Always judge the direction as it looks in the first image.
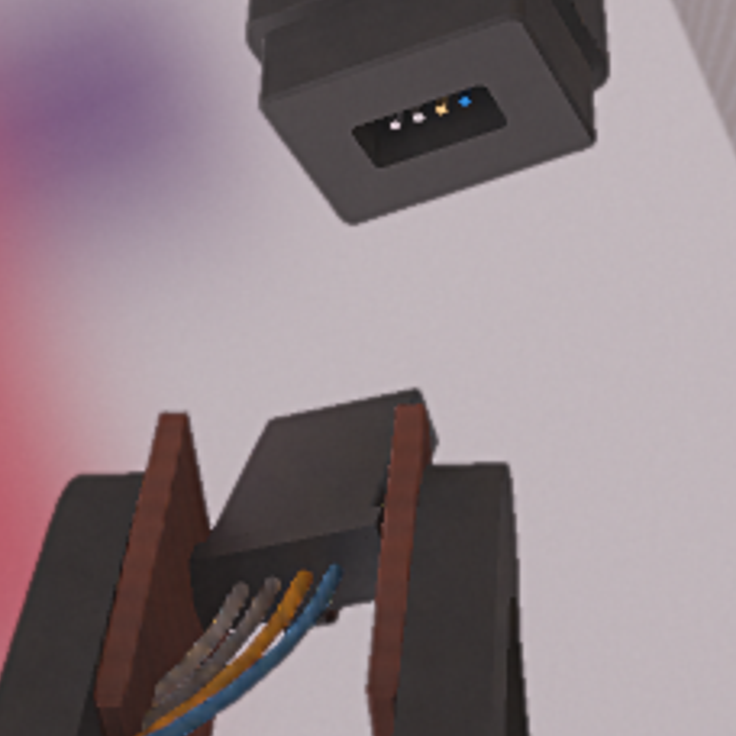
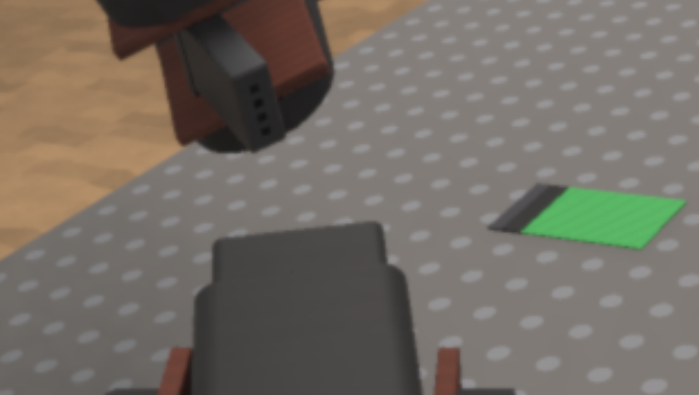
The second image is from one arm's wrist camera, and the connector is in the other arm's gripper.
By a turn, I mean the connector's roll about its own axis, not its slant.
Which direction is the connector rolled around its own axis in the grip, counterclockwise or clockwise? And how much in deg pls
Counterclockwise, 14 degrees
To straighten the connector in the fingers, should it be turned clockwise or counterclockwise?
Clockwise
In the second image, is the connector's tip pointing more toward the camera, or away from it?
Toward
